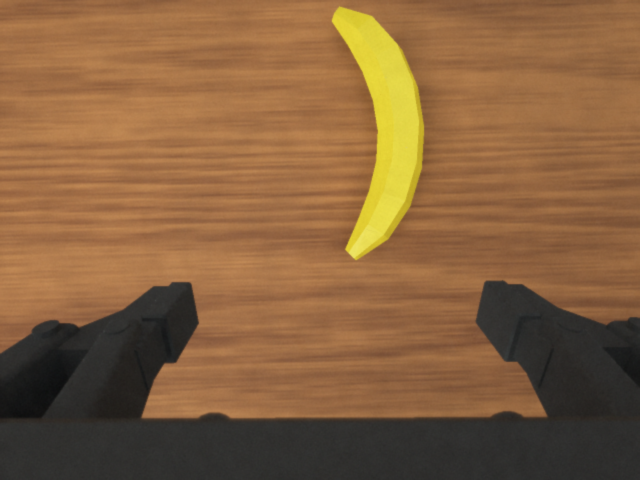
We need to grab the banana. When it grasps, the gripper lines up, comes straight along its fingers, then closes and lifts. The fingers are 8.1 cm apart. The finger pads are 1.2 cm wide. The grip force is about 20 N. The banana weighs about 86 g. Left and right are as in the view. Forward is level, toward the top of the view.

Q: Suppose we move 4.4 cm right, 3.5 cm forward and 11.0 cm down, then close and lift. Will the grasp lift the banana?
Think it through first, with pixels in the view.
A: Open fingertips: (333, 207) and (460, 206)
Their height above the table: 3.0 cm
Way in: clear.
Between the pads: nothing. They close 0.4 cm short of it.
Answer: No.

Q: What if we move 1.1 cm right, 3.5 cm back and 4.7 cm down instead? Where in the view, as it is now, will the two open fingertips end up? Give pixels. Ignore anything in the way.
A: (265, 353) and (447, 353)

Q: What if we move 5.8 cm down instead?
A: (245, 273) and (416, 272)

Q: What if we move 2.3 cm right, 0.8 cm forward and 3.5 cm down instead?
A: (287, 261) and (491, 260)

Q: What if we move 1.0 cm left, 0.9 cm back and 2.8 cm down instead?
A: (201, 309) and (414, 308)
